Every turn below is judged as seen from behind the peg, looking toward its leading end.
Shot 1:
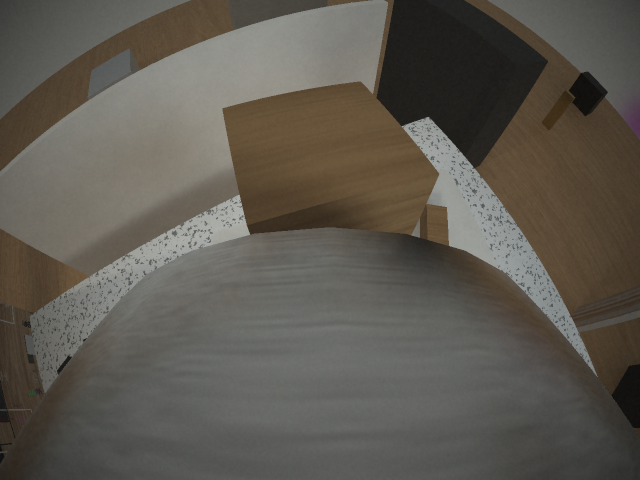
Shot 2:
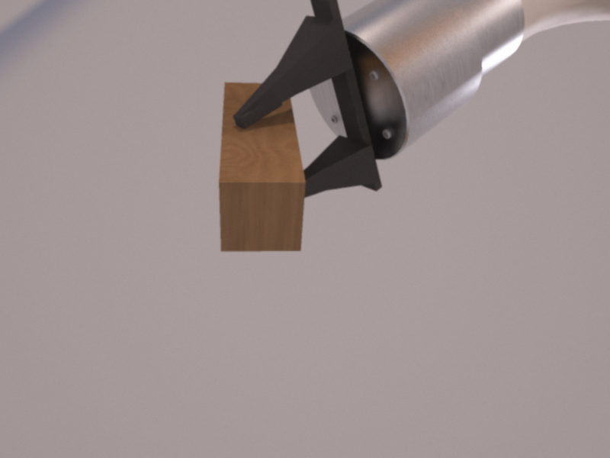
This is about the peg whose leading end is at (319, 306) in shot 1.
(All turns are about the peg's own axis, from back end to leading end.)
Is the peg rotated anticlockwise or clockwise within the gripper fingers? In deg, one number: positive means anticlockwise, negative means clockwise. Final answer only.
19.2
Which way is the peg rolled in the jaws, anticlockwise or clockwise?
anticlockwise
